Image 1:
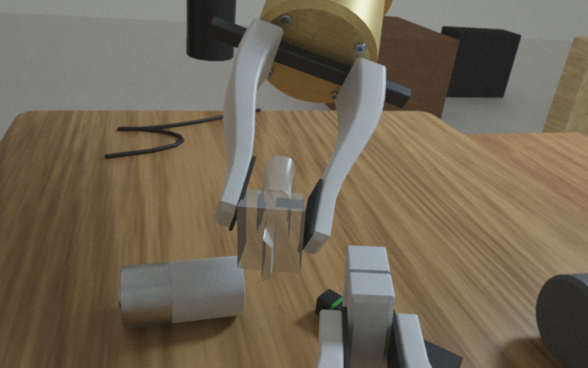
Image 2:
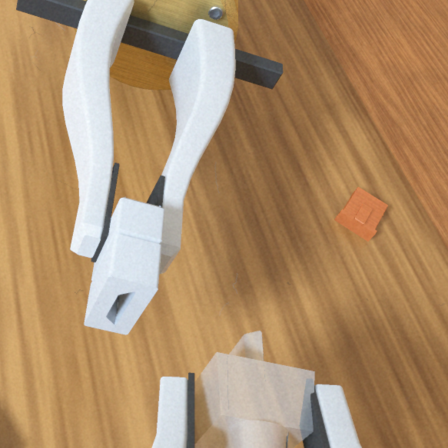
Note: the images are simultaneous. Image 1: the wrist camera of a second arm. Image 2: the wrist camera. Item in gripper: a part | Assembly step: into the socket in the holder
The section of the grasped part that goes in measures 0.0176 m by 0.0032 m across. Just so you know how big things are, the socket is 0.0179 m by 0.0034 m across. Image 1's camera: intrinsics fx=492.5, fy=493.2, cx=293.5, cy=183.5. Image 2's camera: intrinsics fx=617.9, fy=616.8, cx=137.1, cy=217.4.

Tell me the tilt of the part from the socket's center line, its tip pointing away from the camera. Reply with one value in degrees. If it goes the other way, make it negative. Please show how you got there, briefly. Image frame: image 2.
Tip at (241, 346)
20 mm back along its center line: (244, 427)
If it were straight, that would be at (241, 429)
The difference has a component of 2.5 px nearer to the camera
At about 1.6 px/mm, that's 2.5 / 1.6 = 1.6 mm
Its back end leans asin(1.6 / 20) = 5° that way, so its tip points further from the camera
Final answer: +5
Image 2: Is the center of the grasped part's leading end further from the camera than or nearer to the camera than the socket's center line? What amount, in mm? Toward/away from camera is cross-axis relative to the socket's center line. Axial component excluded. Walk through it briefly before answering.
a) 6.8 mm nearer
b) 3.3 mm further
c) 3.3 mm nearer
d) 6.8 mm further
Image 2: tip at (241, 346), socket at (118, 307)
Image 1: tip at (266, 261), socket at (363, 281)
Let g be the gap along the axis, d the offset away from image 2's camera, and s the offset to the right in image 2
s ≈ 29.9 mm
In image 2 it looks 5.4 mm out along the axis: 0.88 g + 0.47 d - 0.05 s = 5.4
In image 1 it looks 8.6 mm out along the axis: 0.61 g - 0.7 d + 0.36 s = 8.6
Solving: g = 4.2 mm, d = 6.8 mm
Final answer: d
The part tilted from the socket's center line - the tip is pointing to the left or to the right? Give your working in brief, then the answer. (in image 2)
Tip at (241, 346)
20 mm back along its center line: (244, 427)
If it were straight, that would be at (241, 429)
The difference has a component of 2.5 px to the right
At about 4.61 px/mm, that's 2.5 / 4.61 = 0.5 mm
Its back end leans asin(0.5 / 20) = 1° that way, so its tip points to the left
Final answer: left
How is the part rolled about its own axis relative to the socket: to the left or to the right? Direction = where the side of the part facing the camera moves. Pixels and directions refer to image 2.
left
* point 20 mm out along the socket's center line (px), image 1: (359, 245)
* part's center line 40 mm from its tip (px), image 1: (277, 194)
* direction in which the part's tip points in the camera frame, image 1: [-0.06, 0.52, -0.85]
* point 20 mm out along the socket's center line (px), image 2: (108, 387)
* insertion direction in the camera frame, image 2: [0.10, -0.79, 0.60]
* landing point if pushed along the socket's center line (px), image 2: (241, 330)
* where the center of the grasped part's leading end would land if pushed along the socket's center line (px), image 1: (265, 269)
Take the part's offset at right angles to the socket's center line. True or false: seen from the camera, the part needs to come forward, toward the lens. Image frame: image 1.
False
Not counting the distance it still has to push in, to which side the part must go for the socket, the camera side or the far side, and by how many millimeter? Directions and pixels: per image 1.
To the far side, 2.8 mm.
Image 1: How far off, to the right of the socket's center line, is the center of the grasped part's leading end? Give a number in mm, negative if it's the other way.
-30.5
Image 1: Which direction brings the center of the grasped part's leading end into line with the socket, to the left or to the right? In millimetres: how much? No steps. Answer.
right, 30.5 mm
